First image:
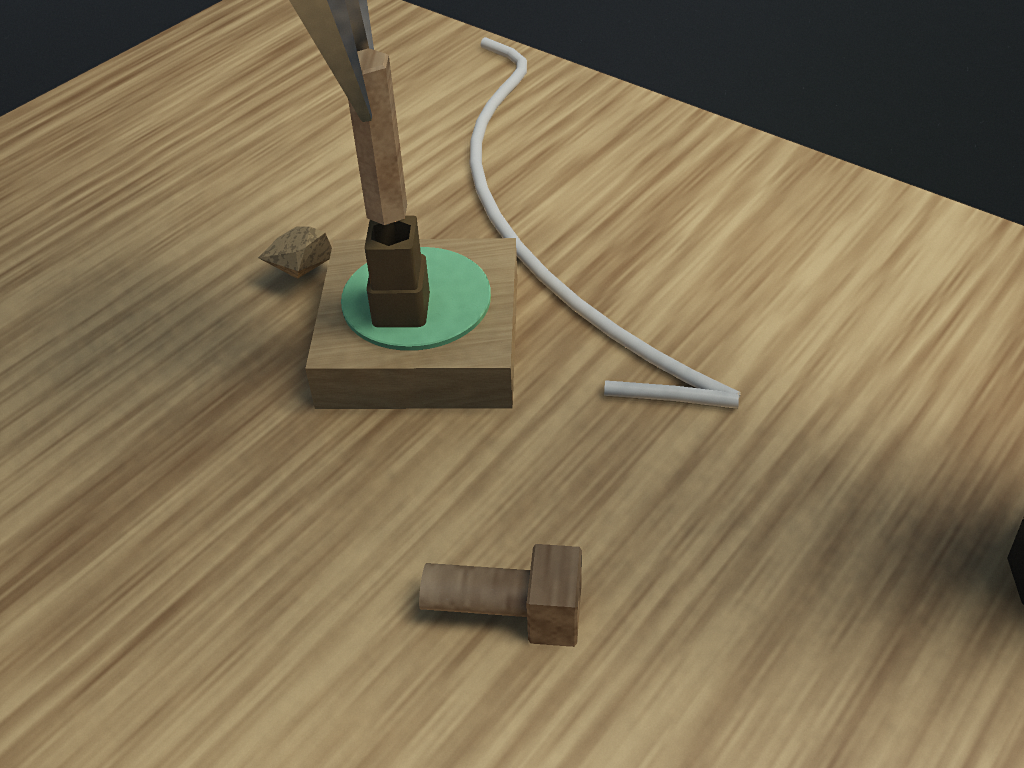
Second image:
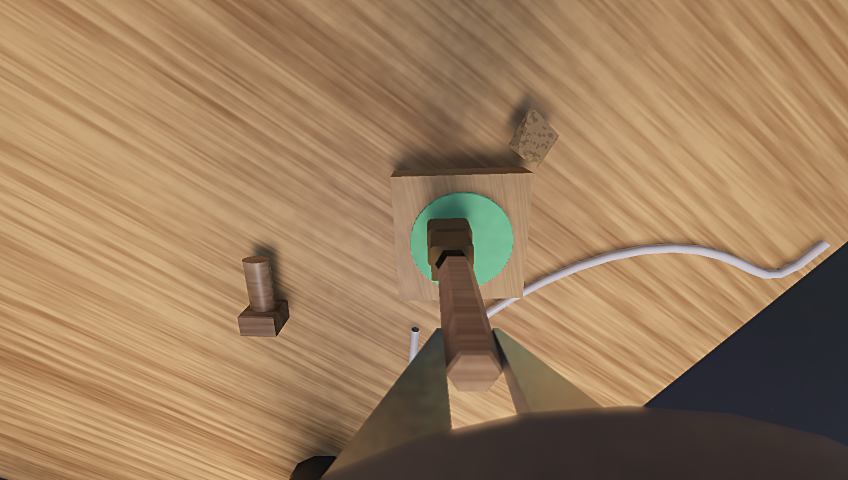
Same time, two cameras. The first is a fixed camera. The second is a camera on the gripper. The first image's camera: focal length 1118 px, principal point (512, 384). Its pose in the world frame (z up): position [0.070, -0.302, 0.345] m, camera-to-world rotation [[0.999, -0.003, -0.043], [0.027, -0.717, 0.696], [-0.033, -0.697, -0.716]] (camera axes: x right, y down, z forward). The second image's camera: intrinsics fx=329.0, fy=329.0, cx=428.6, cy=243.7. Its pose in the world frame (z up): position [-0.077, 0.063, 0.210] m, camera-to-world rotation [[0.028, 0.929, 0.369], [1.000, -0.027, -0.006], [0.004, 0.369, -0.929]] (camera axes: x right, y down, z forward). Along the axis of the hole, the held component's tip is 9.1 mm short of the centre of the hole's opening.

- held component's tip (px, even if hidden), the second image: (455, 270)
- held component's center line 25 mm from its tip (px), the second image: (460, 295)
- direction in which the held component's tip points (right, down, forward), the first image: [0.03, 0.70, 0.72]
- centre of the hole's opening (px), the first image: (390, 232)
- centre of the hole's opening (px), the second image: (452, 263)
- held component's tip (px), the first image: (387, 213)
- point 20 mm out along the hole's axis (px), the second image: (455, 281)
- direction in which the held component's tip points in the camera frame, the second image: [0.00, -0.37, 0.93]
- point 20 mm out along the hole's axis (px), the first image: (385, 193)
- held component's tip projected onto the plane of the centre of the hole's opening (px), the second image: (454, 262)
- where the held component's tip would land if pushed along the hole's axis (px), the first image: (389, 230)
